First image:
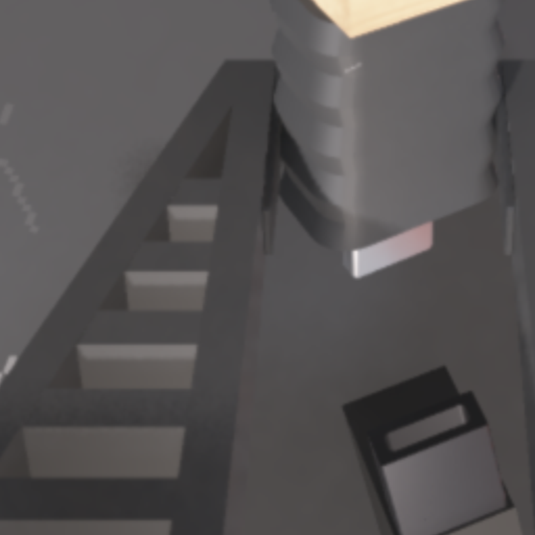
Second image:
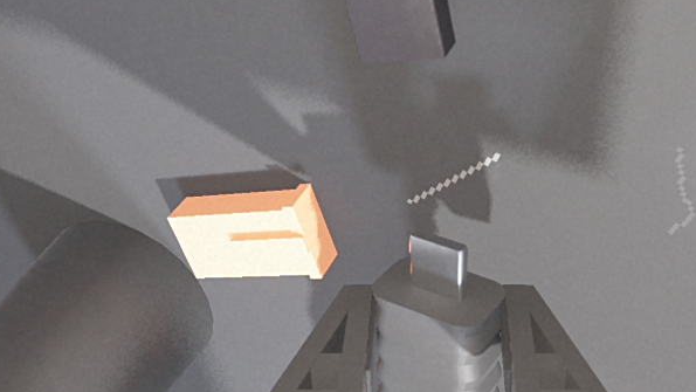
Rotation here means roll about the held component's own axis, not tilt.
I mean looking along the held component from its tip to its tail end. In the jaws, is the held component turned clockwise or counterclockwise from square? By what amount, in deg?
30.4° clockwise

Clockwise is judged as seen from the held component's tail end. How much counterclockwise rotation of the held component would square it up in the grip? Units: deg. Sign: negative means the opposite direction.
-30.4

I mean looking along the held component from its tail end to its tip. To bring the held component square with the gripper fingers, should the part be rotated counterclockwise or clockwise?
Clockwise

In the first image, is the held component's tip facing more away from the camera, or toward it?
Away

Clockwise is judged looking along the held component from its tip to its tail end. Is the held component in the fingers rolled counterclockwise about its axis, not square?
No
